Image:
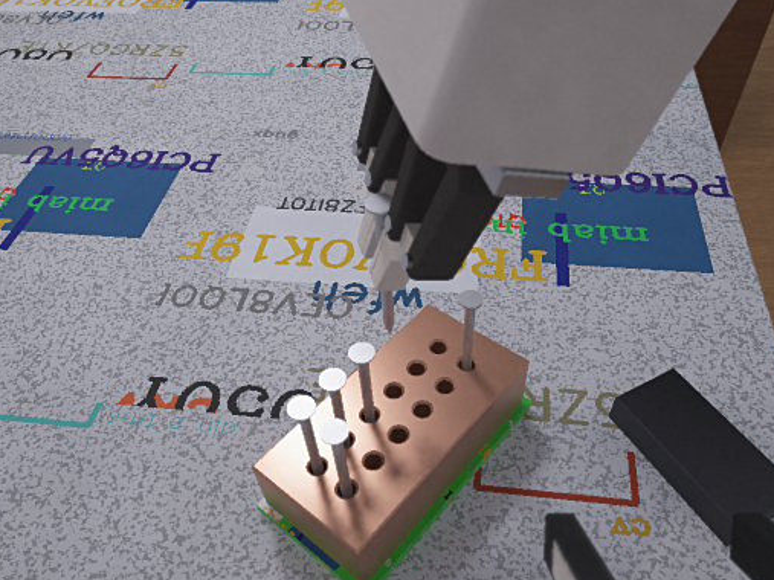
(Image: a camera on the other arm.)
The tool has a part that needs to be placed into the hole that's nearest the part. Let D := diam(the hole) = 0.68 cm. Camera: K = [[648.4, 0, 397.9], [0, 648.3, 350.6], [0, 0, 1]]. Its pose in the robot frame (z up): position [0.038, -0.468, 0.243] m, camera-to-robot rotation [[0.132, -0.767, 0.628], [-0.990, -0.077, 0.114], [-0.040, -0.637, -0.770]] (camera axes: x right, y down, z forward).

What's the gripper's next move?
It's lined up and straight, so push it straight in.
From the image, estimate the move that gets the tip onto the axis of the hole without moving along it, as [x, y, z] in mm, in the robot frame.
[0.0, 0.1, 0.0]
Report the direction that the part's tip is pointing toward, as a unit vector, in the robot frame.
[0.00, 0.00, -1.00]
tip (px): [389, 333]
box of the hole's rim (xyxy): [385, 383, 402, 397]
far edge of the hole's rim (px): [393, 383]
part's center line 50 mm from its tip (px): [381, 222]
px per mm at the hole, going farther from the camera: 2.0
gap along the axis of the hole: 34.2 mm
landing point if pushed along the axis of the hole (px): [394, 390]
